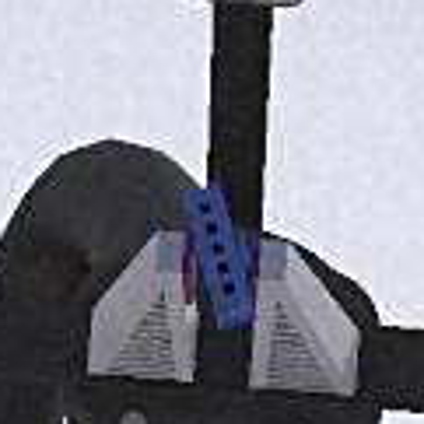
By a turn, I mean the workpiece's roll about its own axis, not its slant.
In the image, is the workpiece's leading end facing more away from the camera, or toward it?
Toward

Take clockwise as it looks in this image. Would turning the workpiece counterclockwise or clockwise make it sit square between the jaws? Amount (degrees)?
21 deg clockwise

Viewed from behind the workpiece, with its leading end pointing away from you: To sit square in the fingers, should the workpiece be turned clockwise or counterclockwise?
Counterclockwise
